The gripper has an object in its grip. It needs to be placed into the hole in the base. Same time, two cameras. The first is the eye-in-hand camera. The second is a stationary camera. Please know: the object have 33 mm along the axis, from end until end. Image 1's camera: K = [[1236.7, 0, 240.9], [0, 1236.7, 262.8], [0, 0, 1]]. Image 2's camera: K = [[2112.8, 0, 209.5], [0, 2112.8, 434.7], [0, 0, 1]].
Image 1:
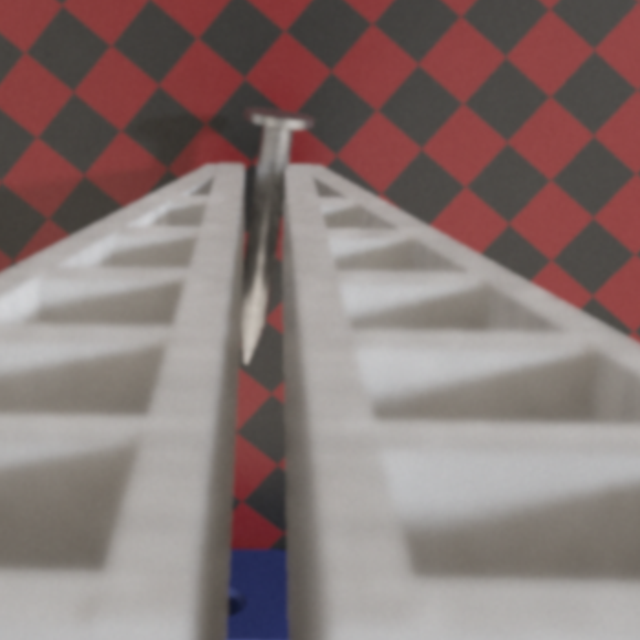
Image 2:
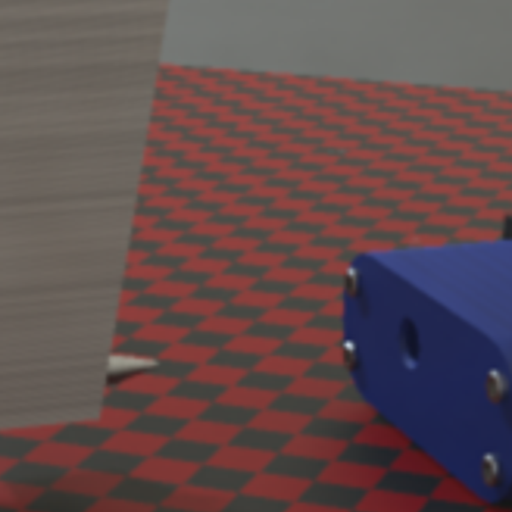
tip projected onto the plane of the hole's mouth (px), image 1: (243, 599)
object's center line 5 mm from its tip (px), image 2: (122, 368)
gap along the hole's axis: 36.0 mm
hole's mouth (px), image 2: (408, 342)
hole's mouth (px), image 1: (220, 601)
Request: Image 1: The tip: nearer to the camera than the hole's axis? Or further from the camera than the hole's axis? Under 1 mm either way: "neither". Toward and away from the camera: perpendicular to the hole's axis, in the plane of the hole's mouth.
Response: neither
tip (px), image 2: (157, 363)
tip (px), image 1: (246, 362)
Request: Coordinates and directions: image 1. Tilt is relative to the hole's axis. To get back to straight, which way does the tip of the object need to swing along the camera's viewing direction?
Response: Away from the camera
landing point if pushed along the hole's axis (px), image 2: (399, 339)
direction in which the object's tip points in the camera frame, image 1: [-0.13, 0.96, 0.25]
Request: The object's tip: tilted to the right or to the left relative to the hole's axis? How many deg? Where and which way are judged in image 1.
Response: left, 7°
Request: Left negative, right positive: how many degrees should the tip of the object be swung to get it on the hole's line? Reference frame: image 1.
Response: 7°
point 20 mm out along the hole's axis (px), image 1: (221, 473)
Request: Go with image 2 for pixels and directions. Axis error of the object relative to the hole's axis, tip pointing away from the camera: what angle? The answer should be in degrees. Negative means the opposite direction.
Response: -8
